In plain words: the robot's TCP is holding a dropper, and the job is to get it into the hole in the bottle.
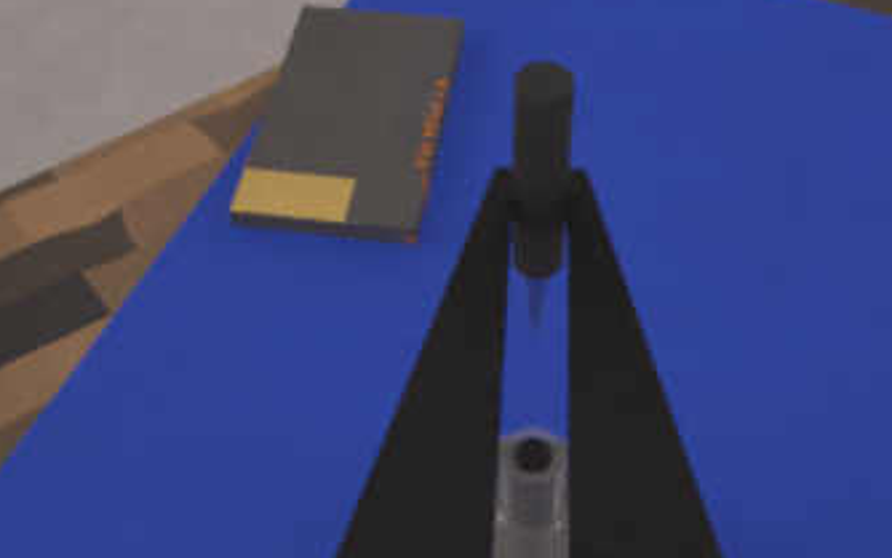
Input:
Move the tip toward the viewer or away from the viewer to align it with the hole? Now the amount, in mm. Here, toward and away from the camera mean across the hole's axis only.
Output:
Toward, 13 mm

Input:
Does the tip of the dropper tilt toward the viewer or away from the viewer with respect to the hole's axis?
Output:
Toward

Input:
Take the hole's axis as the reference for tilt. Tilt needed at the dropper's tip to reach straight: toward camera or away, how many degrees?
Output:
Away, 3°
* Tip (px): (535, 333)
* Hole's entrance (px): (533, 455)
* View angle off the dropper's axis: 35 deg
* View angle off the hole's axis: 25 deg
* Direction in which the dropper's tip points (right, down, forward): [0.01, 0.67, 0.74]
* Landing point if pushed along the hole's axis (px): (533, 394)
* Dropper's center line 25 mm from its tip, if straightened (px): (537, 254)
